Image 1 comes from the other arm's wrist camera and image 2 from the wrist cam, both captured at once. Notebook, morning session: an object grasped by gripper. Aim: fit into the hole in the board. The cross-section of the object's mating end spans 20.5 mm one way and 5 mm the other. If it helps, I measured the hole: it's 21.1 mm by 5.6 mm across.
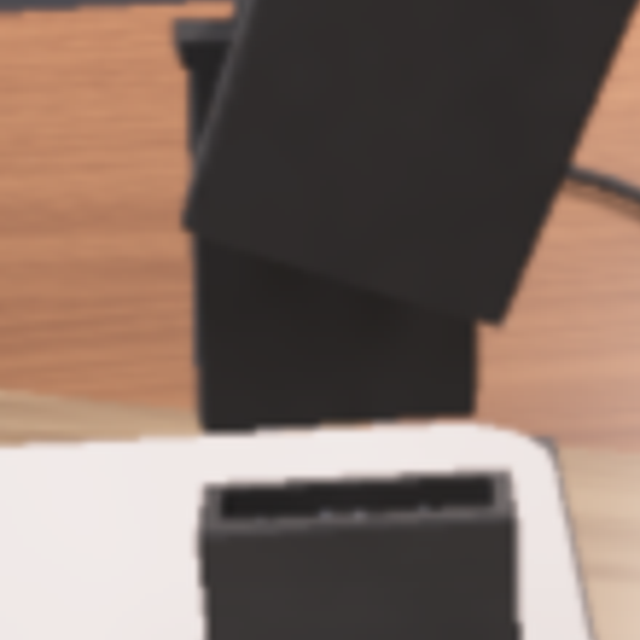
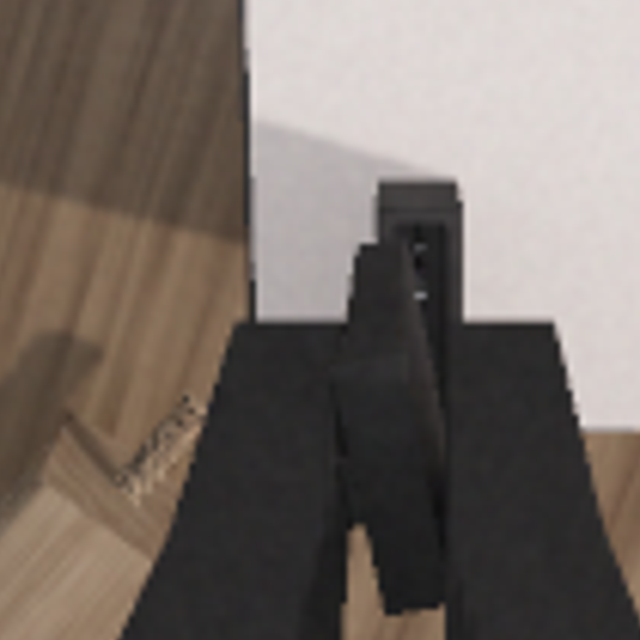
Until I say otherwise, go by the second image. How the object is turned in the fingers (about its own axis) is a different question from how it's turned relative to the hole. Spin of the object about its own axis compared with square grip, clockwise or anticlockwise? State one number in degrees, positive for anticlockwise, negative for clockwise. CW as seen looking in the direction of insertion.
10

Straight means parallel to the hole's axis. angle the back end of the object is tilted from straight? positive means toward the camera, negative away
-4°

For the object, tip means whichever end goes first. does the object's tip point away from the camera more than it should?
no

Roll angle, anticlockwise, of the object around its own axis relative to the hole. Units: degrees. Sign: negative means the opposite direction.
10

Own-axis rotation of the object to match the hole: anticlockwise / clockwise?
clockwise

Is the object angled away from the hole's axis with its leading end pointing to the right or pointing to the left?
right

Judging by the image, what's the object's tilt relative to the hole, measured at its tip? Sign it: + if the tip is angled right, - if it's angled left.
2°

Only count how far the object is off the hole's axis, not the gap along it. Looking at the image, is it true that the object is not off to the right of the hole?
Yes

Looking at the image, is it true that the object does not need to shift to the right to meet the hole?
No

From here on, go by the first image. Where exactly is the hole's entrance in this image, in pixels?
(357, 498)

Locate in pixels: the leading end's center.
(336, 414)

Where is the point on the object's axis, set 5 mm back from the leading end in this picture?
(337, 353)

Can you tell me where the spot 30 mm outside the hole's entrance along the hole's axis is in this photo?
(334, 120)

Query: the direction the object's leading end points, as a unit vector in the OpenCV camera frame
[-0.05, 0.89, 0.44]

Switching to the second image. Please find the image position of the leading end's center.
(401, 338)

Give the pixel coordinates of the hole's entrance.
(420, 322)

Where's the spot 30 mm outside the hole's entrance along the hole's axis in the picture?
(428, 439)

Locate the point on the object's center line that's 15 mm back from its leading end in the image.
(397, 406)

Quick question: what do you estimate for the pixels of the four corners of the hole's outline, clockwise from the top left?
(392, 223), (447, 222), (447, 418), (393, 419)

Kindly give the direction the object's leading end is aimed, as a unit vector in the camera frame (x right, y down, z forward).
[0.01, -0.27, 0.96]

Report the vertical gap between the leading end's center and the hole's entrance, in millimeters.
8

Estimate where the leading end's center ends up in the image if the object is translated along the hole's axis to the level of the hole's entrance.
(400, 312)

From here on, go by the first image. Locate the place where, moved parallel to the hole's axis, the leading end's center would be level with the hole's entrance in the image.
(342, 511)
